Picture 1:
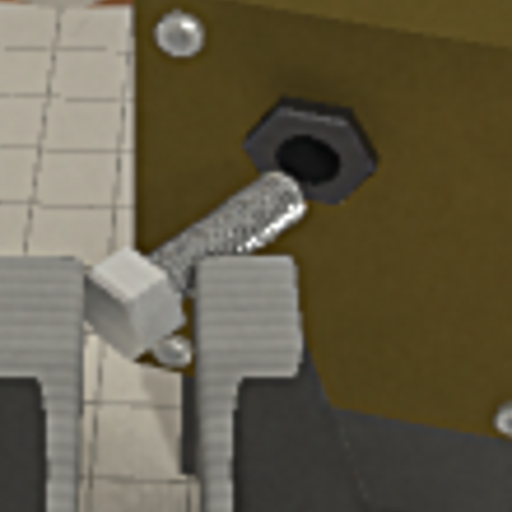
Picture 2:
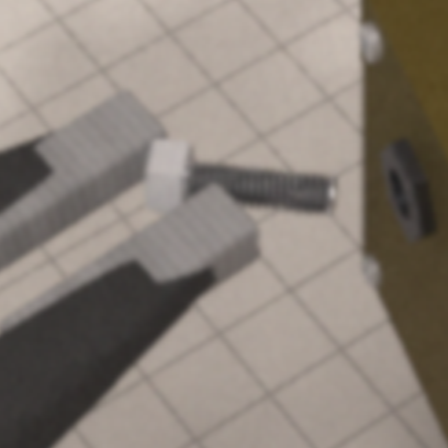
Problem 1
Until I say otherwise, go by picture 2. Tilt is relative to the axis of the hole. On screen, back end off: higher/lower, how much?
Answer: Higher, 23°

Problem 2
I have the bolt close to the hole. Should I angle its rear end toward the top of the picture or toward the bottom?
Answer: Bottom

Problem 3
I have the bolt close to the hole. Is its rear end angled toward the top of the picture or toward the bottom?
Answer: Top

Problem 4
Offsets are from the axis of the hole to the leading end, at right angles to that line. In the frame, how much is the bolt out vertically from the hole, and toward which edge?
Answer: 2.3 mm, toward the top edge

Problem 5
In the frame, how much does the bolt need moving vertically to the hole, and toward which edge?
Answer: 2.3 mm, toward the bottom edge

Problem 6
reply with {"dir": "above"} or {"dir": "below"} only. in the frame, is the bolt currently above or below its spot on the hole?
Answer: {"dir": "above"}

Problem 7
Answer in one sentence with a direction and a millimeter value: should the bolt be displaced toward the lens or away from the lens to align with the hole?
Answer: It should be displaced 2.2 mm away from the lens.

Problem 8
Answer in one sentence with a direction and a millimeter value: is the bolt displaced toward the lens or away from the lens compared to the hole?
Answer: It is displaced 2.2 mm toward the lens.

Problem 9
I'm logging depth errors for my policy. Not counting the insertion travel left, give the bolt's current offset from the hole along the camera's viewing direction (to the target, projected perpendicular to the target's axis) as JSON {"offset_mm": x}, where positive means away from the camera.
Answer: {"offset_mm": -2.2}

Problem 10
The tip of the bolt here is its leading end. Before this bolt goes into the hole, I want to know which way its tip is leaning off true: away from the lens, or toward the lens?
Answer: Toward the lens
